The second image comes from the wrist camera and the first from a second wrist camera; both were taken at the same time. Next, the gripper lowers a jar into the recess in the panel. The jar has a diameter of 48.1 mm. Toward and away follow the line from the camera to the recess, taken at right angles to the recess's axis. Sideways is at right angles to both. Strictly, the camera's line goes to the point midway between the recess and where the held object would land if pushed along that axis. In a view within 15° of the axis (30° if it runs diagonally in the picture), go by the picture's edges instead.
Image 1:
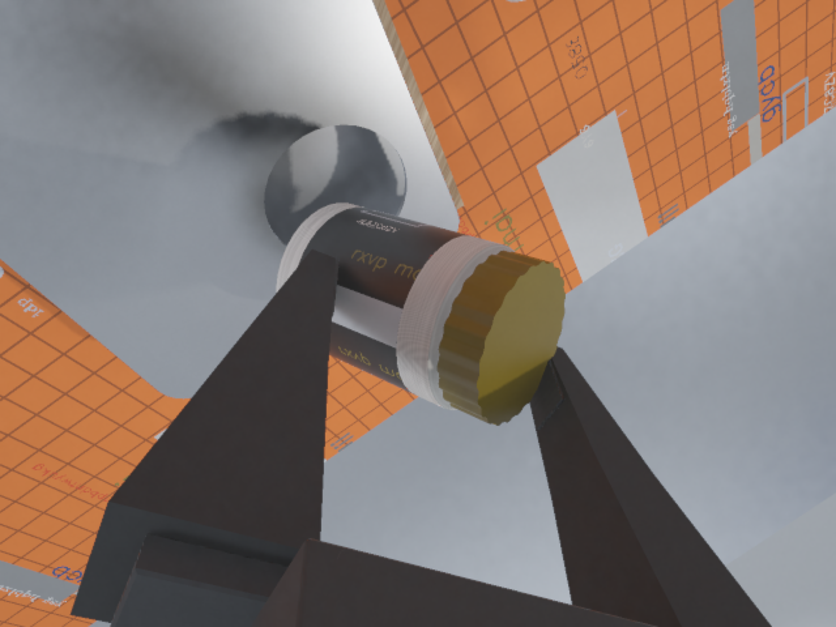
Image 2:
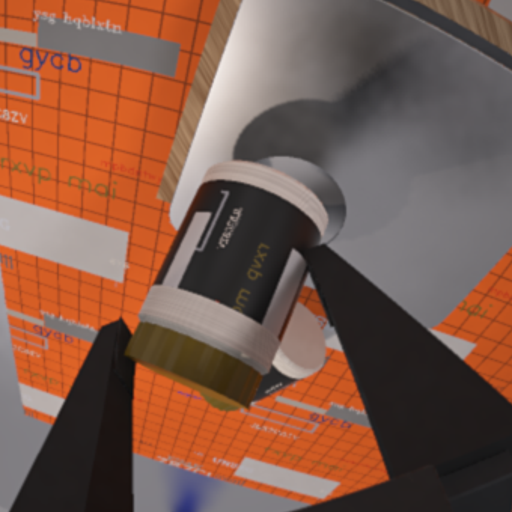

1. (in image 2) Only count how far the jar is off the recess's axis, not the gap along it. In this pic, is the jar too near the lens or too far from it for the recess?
Too near

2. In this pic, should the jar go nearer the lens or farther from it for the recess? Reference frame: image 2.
Farther

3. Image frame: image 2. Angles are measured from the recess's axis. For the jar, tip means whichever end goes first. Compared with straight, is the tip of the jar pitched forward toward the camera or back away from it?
The tip is pitched forward toward the camera.

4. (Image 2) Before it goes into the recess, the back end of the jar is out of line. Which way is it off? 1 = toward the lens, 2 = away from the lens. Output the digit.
2

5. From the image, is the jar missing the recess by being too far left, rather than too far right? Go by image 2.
Yes

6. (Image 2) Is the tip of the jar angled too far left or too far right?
Too far right

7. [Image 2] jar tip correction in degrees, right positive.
-9.2

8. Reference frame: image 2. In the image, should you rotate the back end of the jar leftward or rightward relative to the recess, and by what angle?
Rightward, 9.2°
